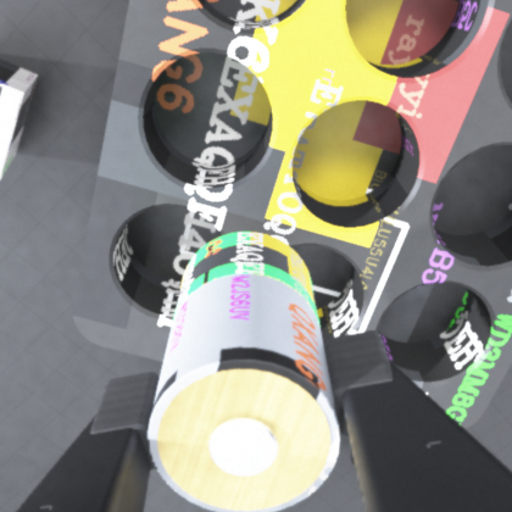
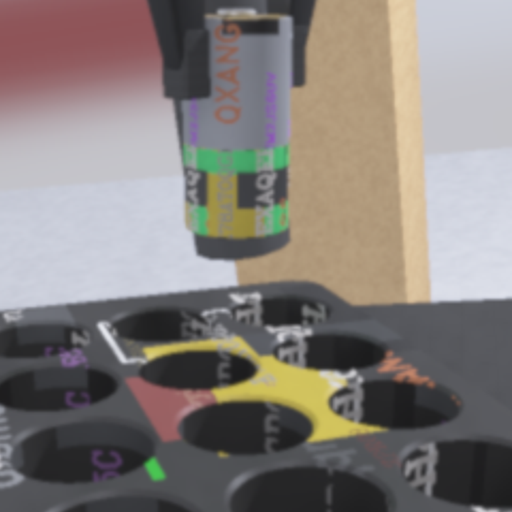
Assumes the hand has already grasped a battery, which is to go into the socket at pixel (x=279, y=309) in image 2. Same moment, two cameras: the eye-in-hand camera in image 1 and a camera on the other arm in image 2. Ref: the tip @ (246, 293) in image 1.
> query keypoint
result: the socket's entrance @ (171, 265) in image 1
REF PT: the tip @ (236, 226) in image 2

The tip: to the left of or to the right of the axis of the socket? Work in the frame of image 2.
left
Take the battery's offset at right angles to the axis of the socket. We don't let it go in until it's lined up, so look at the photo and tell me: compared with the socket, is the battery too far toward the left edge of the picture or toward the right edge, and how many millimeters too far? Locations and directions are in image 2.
Toward the left edge, 11 mm
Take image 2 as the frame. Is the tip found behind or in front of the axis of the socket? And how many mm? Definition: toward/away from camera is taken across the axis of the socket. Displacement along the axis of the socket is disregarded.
in front, 15 mm
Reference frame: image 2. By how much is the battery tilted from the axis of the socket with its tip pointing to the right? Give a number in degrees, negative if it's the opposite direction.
-0.5
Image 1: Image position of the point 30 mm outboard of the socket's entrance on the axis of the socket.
(156, 322)
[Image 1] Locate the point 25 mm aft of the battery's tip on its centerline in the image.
(245, 354)
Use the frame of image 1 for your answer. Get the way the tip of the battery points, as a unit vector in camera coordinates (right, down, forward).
[0.03, -0.48, 0.87]
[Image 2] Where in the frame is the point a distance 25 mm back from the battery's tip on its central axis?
(236, 125)
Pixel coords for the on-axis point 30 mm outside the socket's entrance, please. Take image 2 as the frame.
(280, 202)
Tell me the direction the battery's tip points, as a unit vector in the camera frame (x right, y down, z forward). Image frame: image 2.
[0.00, 0.93, 0.38]
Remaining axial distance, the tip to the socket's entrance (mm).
27 mm
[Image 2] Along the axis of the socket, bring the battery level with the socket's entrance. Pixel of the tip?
(237, 326)
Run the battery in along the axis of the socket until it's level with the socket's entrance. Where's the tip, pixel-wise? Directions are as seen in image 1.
(247, 245)
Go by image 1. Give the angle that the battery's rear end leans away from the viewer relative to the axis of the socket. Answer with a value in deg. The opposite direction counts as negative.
-0.6
